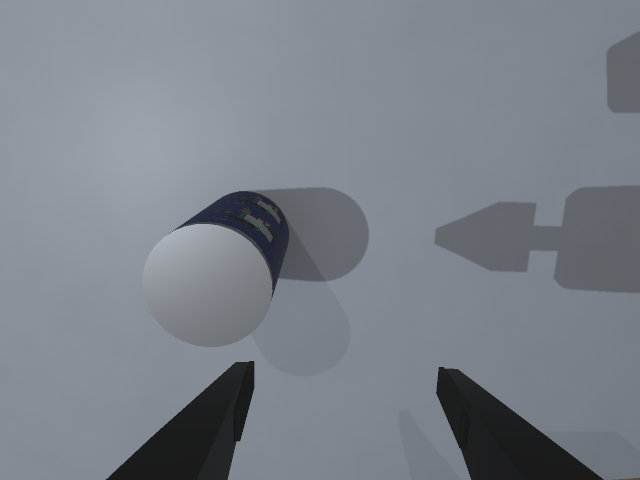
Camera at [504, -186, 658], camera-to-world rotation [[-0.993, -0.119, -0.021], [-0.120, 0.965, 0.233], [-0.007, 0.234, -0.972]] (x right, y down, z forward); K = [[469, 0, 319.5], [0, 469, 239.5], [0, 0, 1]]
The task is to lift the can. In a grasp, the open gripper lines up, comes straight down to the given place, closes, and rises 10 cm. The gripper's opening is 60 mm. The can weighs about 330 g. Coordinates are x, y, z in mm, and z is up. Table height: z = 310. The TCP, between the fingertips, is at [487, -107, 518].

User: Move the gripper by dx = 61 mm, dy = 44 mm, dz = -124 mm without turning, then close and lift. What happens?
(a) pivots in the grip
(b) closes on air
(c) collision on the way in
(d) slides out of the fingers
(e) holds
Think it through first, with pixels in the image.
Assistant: Open fingertips: [177, 322] and [276, 325]
Their height above the table: 84 mm
Way in: clear.
The fingers overlap it by 38 mm from their tips.
They meet a corner or a slope.
That's too steep for friction to hold.
Answer: d

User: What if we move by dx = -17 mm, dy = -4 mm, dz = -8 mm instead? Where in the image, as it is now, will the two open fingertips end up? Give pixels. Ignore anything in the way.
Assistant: [307, 357] and [481, 363]

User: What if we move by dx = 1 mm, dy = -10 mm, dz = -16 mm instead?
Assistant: [260, 324] and [428, 330]

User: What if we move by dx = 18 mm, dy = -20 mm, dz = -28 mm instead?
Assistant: [223, 282] and [382, 287]

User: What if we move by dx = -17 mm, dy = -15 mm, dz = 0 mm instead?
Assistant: [310, 337] and [496, 343]
